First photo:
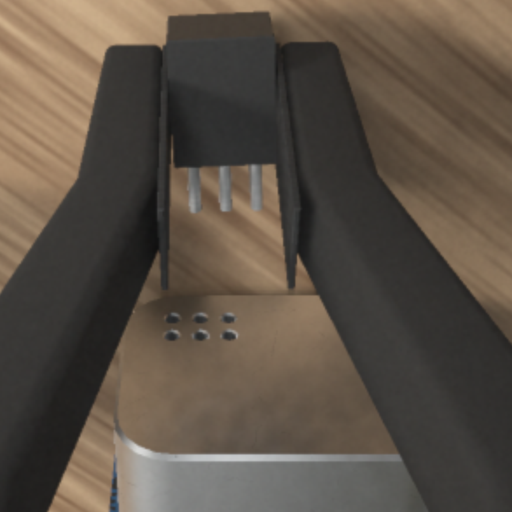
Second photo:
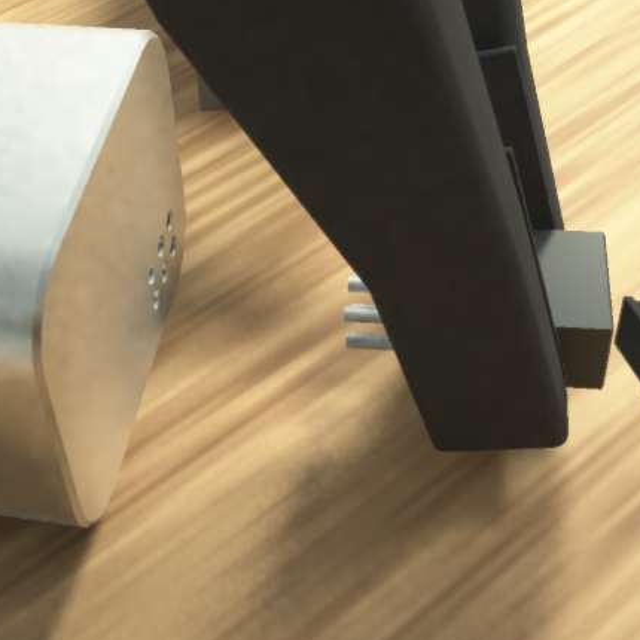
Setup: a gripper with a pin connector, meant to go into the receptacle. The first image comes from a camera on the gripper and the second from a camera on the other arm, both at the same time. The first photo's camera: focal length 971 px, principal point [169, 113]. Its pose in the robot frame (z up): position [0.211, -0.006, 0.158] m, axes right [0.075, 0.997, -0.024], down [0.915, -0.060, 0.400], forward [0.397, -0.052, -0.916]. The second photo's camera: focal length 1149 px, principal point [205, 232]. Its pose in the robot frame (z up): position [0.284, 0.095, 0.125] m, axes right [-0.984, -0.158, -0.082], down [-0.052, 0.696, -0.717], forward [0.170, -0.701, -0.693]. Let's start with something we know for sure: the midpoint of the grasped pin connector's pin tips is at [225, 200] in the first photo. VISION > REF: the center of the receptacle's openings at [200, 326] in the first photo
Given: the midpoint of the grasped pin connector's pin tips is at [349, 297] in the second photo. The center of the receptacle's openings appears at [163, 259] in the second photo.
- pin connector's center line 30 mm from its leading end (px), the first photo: [219, 34]
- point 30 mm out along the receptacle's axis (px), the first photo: [198, 178]
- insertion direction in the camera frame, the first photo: [0.02, 0.92, 0.40]
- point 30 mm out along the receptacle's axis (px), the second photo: [382, 280]
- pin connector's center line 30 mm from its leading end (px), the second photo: [592, 309]
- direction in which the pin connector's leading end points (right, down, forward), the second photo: [-0.98, -0.04, 0.21]
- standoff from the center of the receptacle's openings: 26.1 mm
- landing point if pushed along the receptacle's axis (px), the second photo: [154, 278]
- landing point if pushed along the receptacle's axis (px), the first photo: [225, 329]
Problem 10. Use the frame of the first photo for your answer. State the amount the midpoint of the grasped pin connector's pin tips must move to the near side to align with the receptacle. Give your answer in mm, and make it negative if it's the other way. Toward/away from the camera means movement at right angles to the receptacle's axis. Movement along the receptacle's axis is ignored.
-0.8
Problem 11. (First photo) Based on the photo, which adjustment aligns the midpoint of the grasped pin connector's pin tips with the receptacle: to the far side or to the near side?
far side
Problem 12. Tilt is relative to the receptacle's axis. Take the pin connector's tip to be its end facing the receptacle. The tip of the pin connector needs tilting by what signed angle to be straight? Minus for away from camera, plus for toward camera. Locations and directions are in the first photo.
+2°
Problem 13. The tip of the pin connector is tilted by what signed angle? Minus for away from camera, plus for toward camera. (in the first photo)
-2°
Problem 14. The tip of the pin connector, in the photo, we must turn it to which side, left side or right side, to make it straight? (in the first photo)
left
